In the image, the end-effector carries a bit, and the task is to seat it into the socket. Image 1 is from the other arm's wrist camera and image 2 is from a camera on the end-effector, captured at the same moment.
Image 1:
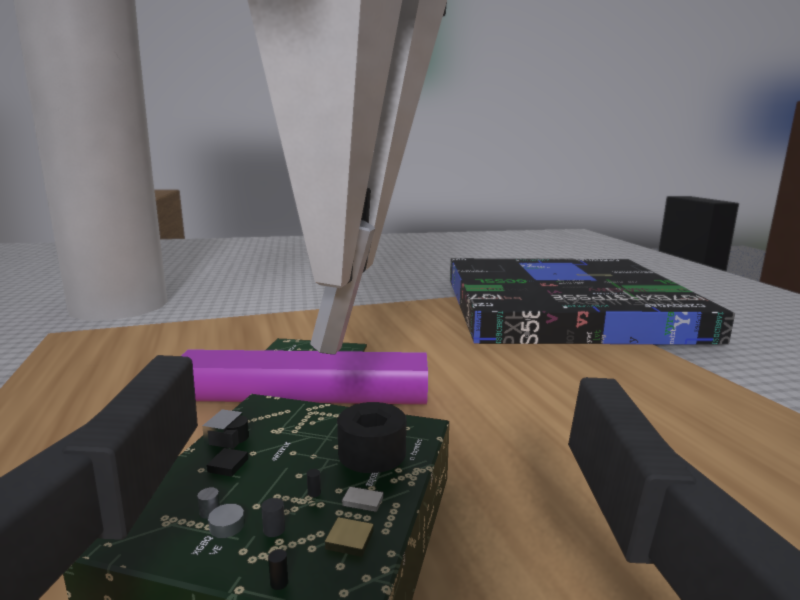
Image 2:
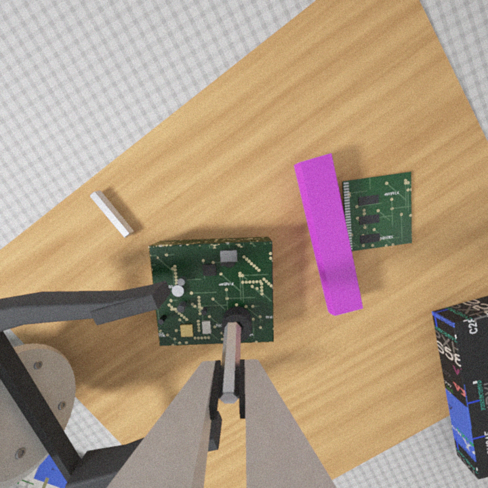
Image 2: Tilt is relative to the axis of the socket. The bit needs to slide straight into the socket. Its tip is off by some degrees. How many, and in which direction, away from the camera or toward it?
17.0 degrees, toward the camera.
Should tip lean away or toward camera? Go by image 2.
away
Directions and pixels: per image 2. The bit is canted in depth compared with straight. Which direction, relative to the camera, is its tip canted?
Toward the camera
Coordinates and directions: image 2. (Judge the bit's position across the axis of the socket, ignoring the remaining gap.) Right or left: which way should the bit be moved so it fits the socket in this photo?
right
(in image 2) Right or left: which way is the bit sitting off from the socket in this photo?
left
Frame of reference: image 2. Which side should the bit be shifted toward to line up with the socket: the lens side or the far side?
the far side
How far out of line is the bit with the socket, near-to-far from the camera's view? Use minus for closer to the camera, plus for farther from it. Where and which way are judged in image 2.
-13 mm
